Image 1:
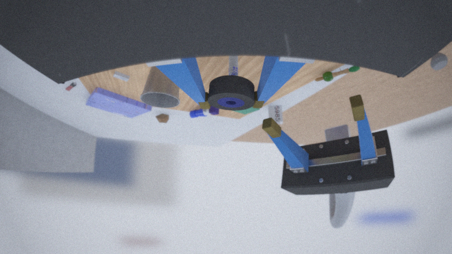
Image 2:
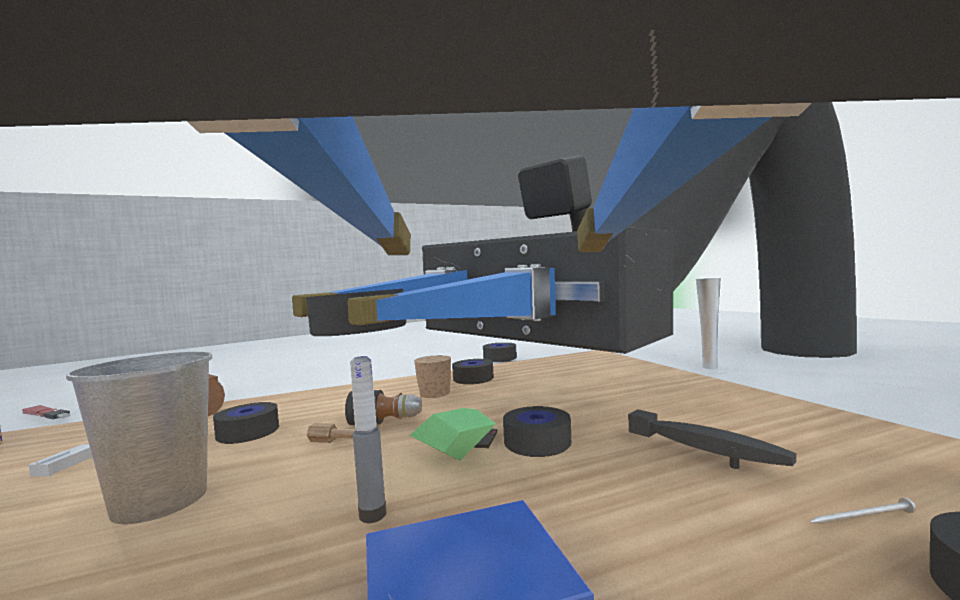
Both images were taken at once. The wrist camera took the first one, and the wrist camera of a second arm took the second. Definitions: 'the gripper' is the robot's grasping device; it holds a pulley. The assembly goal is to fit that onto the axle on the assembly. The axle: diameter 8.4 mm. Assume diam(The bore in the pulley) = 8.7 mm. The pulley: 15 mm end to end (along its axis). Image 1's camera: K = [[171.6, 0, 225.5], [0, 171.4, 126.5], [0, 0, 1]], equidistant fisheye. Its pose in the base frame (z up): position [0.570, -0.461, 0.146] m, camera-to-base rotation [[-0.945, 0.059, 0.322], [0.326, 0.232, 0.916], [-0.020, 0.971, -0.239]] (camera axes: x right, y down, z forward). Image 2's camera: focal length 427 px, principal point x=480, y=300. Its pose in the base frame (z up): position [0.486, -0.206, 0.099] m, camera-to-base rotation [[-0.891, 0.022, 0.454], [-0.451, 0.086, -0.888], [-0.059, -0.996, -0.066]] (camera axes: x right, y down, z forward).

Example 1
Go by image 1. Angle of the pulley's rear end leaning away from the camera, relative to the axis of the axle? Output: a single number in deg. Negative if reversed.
0
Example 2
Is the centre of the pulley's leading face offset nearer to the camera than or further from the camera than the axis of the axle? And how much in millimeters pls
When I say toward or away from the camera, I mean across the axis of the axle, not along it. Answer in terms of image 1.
1 mm nearer
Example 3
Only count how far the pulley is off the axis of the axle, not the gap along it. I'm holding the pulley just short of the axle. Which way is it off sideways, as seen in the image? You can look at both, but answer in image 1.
Left.
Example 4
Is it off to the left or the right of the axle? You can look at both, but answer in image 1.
left
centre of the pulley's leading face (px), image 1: x=231, y=86
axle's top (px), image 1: x=233, y=75
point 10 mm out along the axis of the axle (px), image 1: x=233, y=85
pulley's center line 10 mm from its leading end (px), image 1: x=231, y=96
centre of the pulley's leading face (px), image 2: x=359, y=329
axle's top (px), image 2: x=360, y=357
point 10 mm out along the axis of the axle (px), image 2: x=358, y=333
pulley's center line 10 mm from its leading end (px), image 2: x=357, y=305
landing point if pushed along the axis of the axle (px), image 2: x=362, y=356
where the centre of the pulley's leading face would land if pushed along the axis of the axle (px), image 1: x=232, y=75
